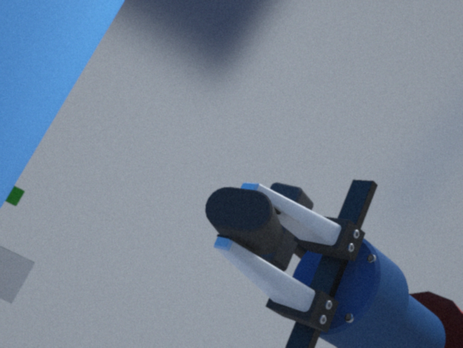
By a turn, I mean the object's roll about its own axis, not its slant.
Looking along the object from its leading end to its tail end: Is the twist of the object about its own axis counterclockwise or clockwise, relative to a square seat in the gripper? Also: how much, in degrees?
counterclockwise, 12.1°
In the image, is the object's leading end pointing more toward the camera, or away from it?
toward
